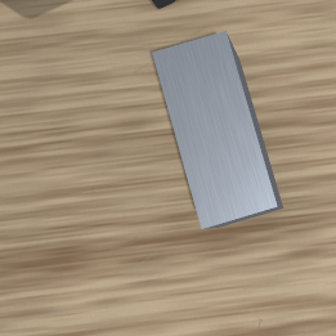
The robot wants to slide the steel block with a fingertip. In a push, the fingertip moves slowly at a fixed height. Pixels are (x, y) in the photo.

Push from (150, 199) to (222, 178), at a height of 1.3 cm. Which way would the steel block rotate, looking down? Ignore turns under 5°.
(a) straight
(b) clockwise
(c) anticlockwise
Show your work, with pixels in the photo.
In the photo, it goes mostly right.
The center of mass is at (222, 136).
The push's line passes below the center of mass.
Pushing right, below the center of mass, turns it counterclockwise.
Answer: c
